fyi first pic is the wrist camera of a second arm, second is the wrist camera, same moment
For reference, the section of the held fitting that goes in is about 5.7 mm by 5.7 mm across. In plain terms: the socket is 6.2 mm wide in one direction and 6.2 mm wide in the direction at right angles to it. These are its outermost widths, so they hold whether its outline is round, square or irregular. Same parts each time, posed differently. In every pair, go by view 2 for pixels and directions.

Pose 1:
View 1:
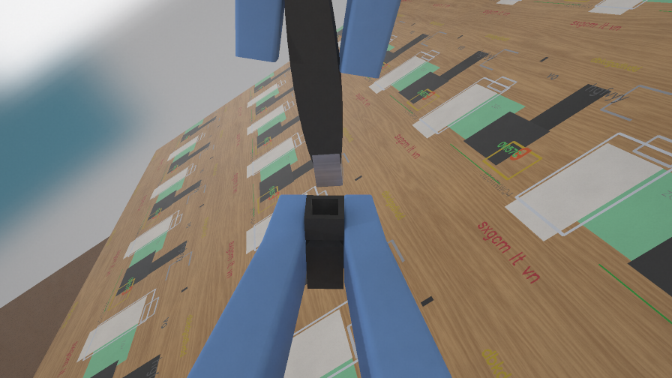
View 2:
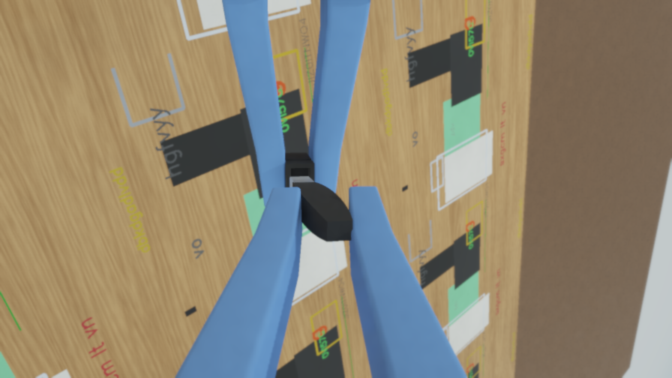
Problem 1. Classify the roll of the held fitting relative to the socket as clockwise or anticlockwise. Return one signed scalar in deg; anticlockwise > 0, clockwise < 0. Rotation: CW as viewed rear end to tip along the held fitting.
-1
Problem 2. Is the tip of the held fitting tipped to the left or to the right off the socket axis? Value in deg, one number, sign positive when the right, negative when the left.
-5
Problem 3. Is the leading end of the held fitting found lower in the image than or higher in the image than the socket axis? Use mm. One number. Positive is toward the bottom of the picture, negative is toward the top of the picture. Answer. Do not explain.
1
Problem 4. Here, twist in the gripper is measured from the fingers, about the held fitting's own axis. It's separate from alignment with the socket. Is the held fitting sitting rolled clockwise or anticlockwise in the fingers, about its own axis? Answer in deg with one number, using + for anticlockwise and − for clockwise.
-2
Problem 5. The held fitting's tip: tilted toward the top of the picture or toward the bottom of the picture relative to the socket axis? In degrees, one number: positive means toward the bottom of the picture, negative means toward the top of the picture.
0
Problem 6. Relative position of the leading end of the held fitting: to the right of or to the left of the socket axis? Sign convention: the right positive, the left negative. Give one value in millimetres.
-1
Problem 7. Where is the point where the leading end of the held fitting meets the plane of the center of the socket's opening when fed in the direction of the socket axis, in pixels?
[296, 180]

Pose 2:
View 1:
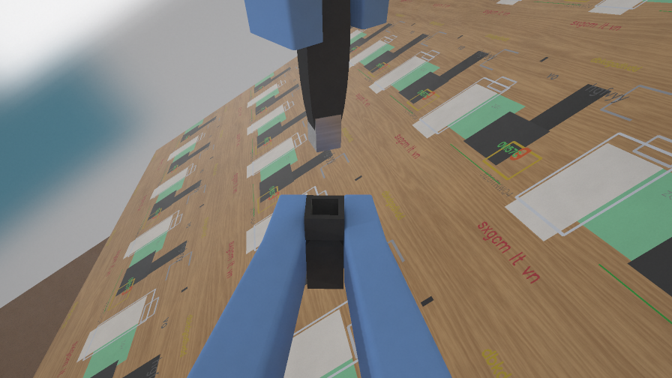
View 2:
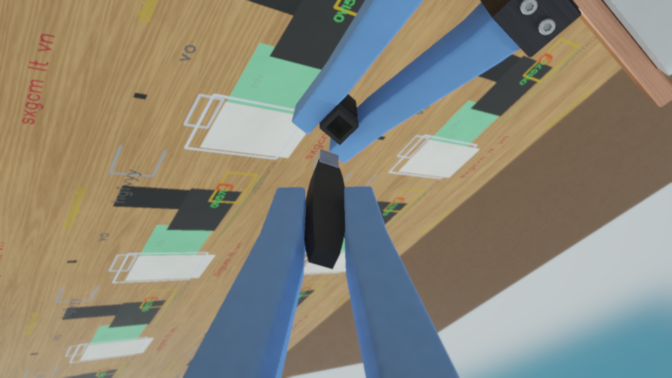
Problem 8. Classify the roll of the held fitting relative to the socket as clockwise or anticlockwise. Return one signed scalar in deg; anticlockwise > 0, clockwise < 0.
22
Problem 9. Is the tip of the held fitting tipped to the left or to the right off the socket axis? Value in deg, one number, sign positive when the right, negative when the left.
0
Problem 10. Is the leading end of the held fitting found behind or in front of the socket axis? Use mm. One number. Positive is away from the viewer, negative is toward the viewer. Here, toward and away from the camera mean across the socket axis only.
5
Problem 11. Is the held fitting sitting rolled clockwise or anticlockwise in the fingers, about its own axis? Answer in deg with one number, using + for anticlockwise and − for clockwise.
-21
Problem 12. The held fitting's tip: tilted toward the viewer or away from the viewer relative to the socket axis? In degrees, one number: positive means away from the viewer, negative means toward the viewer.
0
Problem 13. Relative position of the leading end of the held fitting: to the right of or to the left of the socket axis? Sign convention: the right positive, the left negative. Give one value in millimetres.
-4
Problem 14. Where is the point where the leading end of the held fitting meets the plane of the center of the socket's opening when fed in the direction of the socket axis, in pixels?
[326, 140]

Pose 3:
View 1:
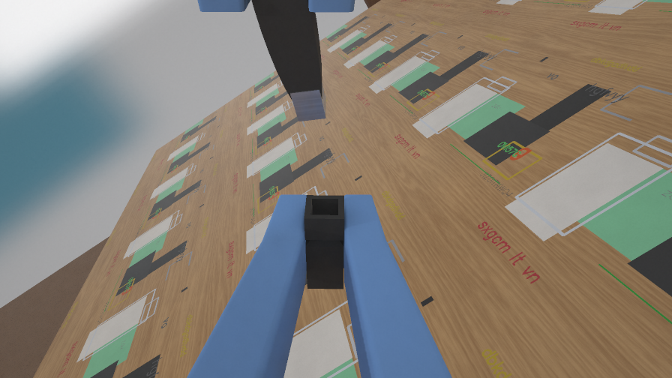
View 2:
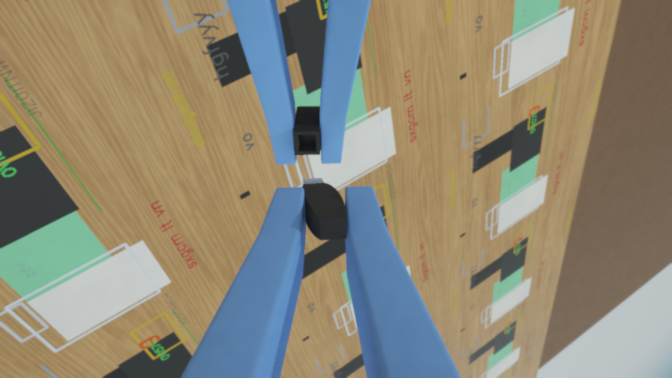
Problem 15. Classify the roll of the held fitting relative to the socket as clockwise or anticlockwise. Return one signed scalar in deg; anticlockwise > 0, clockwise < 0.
0
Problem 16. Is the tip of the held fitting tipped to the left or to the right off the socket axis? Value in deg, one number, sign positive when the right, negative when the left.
-6
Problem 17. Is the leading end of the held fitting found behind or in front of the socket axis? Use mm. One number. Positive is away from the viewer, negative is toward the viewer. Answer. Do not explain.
4
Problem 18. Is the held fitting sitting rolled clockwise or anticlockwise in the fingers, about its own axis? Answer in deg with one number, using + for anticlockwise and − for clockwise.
1
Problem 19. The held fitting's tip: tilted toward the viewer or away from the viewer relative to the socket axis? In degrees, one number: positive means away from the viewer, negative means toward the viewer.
20
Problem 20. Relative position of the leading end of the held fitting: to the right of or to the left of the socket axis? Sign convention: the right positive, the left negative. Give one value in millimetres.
3
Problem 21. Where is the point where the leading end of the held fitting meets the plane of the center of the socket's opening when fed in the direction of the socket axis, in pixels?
[314, 153]

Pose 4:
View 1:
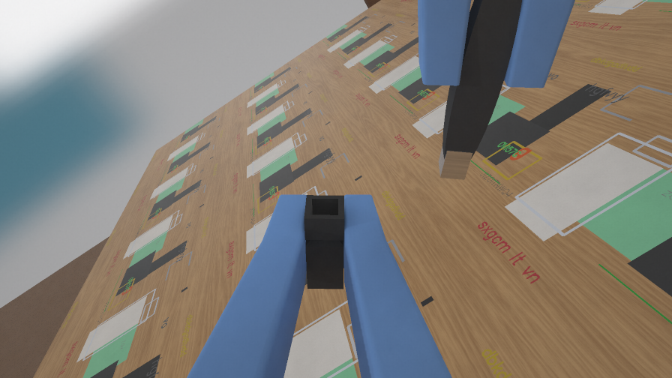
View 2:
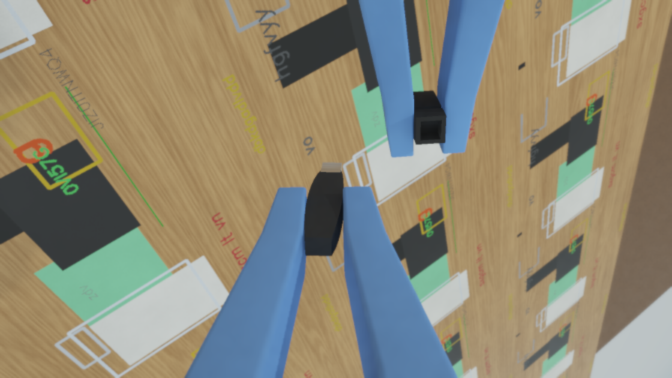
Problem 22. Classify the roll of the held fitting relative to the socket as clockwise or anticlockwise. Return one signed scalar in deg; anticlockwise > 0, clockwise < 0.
-3
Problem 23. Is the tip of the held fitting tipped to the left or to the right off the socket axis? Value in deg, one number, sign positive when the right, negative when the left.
2
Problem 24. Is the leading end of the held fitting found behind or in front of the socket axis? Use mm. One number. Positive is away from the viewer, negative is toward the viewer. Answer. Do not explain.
5
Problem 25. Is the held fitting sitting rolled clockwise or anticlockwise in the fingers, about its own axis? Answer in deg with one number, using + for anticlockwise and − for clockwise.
0
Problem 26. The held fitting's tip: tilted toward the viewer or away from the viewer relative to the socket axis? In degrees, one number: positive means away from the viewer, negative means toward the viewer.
8
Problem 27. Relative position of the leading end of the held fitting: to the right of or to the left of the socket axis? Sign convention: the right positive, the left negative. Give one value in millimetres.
-31
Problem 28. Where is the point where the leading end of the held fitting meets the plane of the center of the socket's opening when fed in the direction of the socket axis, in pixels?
[332, 165]
